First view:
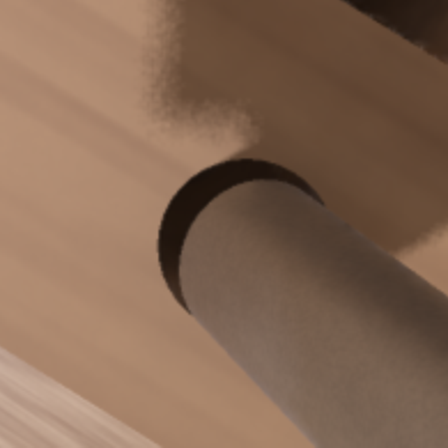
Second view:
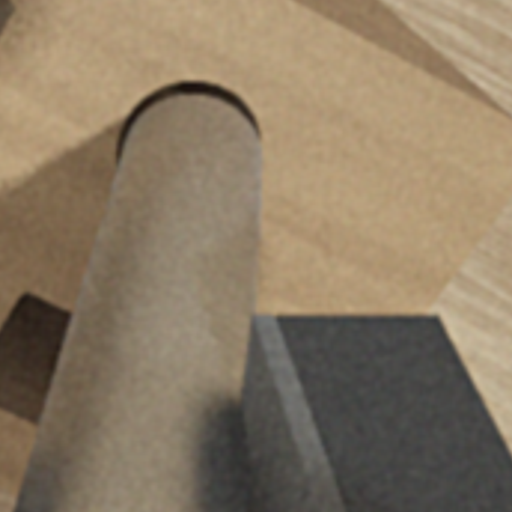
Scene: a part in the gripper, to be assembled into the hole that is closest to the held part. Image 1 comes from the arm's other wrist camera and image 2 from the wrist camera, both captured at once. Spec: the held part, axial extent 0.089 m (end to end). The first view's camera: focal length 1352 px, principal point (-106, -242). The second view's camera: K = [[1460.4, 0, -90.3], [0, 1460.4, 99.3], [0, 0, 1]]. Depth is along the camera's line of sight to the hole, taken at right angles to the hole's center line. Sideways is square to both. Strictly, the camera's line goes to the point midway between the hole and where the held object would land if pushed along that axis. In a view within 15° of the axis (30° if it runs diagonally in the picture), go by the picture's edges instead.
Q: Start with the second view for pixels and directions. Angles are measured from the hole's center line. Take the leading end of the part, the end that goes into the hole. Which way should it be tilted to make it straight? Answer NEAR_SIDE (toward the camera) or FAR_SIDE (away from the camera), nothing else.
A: NEAR_SIDE
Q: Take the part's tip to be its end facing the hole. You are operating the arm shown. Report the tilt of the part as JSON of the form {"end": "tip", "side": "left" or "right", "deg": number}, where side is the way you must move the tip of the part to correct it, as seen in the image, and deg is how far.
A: {"end": "tip", "side": "left", "deg": 12.0}
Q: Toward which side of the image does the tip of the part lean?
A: Right
